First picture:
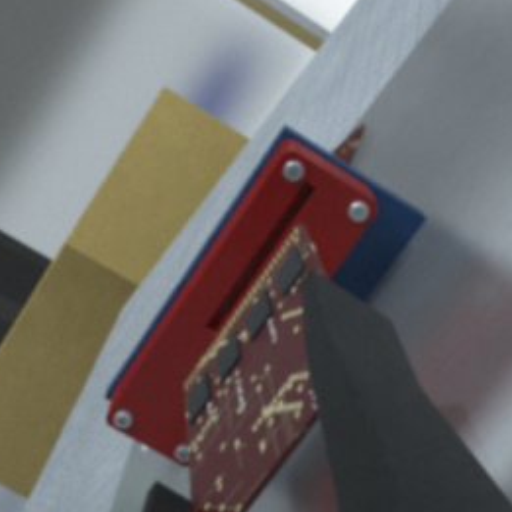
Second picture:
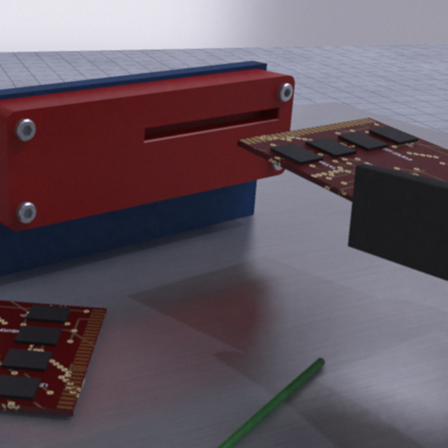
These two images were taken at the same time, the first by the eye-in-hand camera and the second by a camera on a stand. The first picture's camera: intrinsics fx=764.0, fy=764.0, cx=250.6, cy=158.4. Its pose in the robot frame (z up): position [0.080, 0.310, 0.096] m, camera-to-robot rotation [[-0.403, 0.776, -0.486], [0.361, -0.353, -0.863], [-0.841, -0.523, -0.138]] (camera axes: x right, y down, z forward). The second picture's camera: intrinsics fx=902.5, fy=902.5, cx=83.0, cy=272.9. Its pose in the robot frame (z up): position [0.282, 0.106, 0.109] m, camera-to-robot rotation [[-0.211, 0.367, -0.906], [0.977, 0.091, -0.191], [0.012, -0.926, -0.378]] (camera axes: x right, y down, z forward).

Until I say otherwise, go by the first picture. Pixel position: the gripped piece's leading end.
(242, 306)
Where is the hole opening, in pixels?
(259, 259)
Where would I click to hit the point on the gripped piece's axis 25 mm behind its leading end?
(253, 358)
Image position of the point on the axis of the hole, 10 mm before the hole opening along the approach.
(259, 272)
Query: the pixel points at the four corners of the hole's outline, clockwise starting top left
(305, 182), (316, 189), (215, 333), (205, 327)
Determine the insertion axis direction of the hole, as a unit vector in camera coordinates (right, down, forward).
[0.01, -0.26, 0.96]
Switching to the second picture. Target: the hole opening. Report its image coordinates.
(215, 123)
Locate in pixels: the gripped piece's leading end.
(306, 130)
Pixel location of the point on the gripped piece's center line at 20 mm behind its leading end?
(359, 154)
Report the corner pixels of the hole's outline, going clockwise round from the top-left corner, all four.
(145, 129), (279, 108), (278, 119), (145, 141)
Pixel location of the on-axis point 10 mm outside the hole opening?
(237, 129)
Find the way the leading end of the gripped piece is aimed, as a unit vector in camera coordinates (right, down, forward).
[-0.58, -0.44, 0.69]
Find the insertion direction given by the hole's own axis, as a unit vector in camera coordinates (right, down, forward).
[-0.58, -0.32, 0.75]
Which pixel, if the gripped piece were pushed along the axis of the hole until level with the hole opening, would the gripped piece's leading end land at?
(216, 107)
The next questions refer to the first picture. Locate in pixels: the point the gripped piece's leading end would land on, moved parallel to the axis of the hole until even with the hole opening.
(244, 251)
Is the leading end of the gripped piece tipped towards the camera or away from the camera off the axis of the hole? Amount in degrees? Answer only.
4 deg towards
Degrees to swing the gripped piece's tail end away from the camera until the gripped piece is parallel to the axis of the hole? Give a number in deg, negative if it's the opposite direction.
-4
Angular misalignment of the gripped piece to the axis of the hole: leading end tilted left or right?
Left
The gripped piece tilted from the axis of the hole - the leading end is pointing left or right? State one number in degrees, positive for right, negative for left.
-7
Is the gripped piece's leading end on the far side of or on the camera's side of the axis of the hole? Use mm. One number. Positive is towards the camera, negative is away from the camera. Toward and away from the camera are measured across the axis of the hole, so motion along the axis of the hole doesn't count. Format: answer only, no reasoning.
2.7
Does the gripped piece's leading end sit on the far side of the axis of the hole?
No
